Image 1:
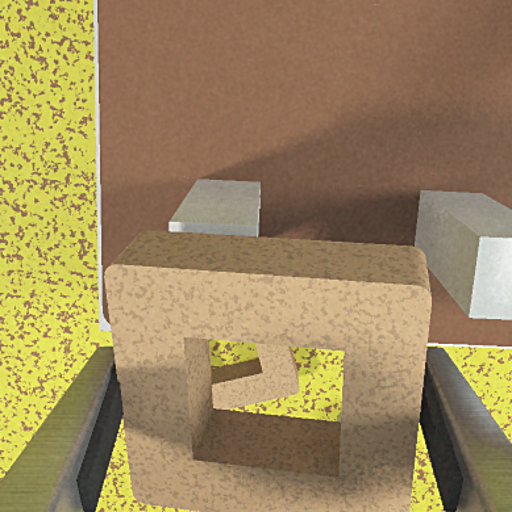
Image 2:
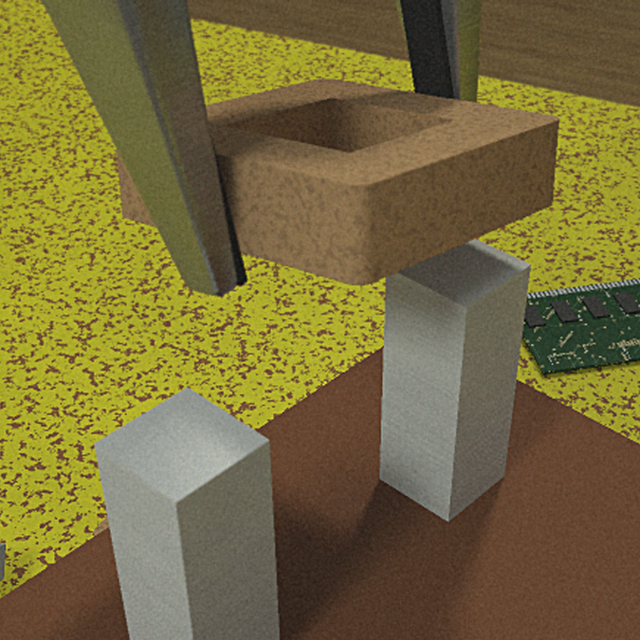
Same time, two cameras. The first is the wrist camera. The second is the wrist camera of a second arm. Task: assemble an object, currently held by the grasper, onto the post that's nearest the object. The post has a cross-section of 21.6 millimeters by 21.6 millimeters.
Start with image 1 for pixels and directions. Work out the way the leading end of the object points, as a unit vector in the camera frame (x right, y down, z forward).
[0.16, -0.38, 0.91]
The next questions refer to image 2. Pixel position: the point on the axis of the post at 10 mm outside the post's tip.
[461, 224]
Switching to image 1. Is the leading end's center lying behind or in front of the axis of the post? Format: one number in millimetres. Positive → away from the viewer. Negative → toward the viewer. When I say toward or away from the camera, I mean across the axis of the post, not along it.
17.2
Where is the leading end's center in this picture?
[276, 360]
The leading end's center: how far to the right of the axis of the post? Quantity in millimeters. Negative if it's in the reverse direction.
18.1
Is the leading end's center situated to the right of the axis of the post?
Yes
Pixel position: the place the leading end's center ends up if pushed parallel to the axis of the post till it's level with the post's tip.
[276, 336]
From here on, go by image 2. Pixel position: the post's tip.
[458, 265]
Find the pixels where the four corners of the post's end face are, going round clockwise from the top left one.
[386, 267], [451, 227], [531, 264], [466, 307]
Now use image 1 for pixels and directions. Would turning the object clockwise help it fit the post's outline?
Yes.
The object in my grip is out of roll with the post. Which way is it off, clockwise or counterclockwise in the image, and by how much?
Counterclockwise, by 3°.
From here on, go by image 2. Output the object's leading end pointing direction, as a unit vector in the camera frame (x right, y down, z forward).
[0.01, 0.88, 0.47]
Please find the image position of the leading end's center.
[339, 209]
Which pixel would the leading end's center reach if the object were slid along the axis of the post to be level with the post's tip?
[339, 265]
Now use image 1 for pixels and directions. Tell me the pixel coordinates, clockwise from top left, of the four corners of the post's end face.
[169, 221], [257, 225], [253, 307], [168, 304]
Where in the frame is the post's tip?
[212, 265]
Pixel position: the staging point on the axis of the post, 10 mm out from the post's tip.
[208, 278]
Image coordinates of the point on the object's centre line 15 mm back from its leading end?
[265, 401]
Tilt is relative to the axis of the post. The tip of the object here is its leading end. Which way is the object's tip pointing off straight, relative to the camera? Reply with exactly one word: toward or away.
toward
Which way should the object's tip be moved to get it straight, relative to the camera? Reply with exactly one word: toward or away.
away
